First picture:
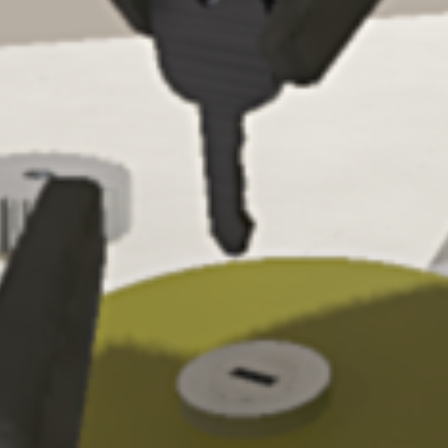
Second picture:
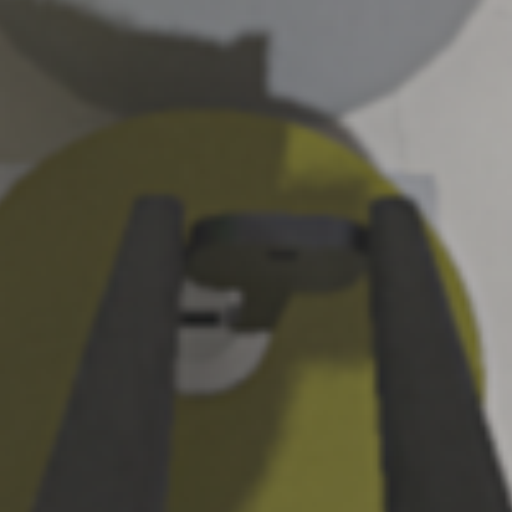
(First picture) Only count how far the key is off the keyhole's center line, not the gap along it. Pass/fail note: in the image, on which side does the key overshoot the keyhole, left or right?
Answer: Left
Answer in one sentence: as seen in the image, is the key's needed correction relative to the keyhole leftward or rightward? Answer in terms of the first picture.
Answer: Its needed correction is rightward.
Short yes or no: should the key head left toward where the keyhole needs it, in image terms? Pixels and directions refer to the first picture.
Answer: No
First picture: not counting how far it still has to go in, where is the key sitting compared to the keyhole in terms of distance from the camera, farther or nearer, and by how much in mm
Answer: farther, 7.8 mm
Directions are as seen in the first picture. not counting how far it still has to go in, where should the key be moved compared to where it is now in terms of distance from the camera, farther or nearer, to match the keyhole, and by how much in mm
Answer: nearer, 7.8 mm
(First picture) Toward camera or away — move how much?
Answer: 7.8 mm toward the camera.
